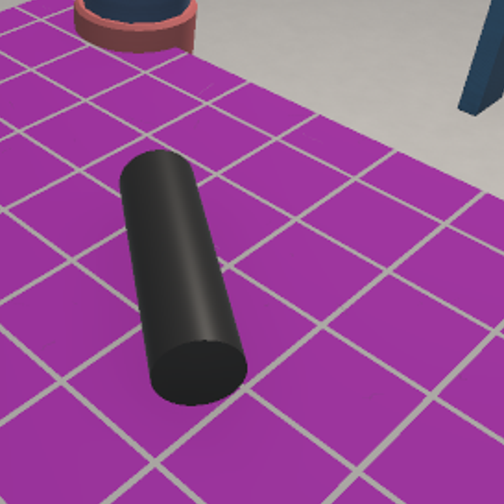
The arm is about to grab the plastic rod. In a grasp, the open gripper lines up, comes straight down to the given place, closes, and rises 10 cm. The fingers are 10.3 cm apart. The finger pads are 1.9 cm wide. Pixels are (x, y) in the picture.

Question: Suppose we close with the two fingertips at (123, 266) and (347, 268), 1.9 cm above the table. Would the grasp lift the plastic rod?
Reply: Yes
